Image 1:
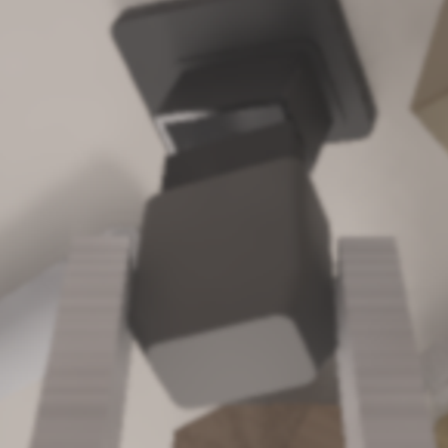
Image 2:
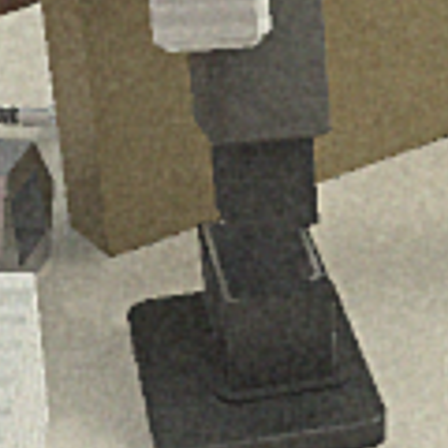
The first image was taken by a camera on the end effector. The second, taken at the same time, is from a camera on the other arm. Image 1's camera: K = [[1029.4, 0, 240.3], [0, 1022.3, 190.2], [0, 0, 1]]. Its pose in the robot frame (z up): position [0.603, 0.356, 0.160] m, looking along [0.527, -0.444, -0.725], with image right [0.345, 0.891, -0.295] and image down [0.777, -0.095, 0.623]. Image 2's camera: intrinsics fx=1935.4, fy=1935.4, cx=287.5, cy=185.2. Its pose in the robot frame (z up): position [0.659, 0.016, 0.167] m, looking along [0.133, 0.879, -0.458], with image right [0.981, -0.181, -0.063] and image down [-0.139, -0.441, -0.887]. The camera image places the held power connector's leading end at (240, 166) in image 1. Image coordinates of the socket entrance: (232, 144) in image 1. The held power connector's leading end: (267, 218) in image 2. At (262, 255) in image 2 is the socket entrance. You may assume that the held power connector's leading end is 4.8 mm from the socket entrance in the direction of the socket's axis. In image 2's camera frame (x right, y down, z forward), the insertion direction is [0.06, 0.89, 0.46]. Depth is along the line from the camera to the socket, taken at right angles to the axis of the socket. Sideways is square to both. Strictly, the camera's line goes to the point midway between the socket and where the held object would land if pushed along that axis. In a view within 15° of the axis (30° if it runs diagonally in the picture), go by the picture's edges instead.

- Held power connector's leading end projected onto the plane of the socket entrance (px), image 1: (248, 149)
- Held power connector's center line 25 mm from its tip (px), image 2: (255, 57)
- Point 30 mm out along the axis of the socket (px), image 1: (175, 256)

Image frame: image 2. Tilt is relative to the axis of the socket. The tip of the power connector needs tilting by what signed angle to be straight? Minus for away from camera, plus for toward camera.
-16°
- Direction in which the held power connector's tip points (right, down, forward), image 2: [0.07, 0.98, 0.19]

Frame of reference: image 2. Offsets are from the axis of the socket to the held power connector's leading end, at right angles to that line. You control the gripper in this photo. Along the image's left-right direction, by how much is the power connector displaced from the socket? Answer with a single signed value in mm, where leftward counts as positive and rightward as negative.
-1.2 mm

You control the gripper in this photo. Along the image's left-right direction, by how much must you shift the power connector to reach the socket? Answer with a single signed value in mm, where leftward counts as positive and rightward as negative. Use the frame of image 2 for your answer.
+1.2 mm
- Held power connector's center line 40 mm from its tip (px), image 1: (233, 327)
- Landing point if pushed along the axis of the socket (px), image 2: (269, 245)
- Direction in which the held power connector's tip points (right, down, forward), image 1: [0.03, -0.60, 0.80]

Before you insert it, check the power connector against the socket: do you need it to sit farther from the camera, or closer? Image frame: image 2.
Closer
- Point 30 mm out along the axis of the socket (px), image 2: (248, 76)
